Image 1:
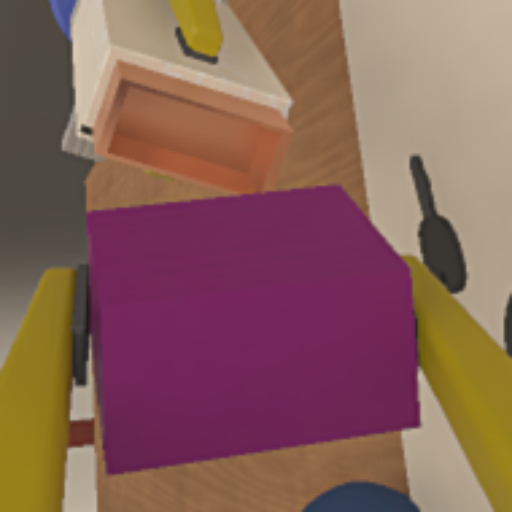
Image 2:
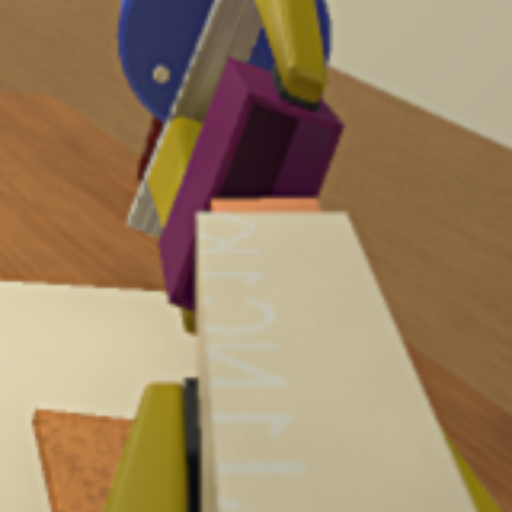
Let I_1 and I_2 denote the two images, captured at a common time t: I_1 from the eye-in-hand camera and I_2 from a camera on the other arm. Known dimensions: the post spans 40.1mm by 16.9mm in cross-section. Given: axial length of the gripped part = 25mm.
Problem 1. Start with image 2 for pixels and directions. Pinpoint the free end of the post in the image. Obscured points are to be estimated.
(263, 324)

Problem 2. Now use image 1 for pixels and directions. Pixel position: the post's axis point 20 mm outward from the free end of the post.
(214, 197)

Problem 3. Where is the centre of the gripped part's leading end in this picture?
(218, 261)

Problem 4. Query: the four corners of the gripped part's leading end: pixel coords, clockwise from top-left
(85, 210), (338, 183), (346, 310), (90, 344)

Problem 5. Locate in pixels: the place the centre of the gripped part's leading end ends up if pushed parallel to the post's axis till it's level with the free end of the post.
(183, 152)

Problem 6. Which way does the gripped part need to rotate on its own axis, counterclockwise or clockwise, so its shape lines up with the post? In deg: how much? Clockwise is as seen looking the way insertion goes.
21° clockwise

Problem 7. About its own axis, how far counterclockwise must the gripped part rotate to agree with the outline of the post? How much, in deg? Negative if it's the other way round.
-21

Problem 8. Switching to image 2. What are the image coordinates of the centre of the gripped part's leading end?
(258, 214)

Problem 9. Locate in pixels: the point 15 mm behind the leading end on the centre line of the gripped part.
(244, 183)

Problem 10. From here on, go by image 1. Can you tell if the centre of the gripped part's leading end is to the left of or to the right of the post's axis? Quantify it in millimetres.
3 mm left

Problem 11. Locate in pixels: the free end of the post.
(195, 142)

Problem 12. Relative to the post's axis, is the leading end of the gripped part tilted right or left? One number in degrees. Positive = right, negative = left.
-4

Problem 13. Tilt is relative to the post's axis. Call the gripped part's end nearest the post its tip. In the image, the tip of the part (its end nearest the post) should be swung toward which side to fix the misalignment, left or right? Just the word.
right

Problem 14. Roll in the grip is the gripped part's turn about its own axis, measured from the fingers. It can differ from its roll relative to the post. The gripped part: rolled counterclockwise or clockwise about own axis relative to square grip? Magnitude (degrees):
0°

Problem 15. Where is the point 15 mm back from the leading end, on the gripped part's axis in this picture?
(243, 319)

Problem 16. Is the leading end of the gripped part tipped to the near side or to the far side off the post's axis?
Far side

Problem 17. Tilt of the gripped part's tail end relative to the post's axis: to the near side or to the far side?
Near side

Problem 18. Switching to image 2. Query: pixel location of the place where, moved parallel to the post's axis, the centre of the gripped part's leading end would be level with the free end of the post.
(279, 313)

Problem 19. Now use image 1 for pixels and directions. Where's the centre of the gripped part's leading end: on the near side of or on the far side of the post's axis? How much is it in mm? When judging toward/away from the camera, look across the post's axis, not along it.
1 mm to the far side

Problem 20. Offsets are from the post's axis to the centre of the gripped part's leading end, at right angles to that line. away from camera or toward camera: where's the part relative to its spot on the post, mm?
away from camera, 1 mm
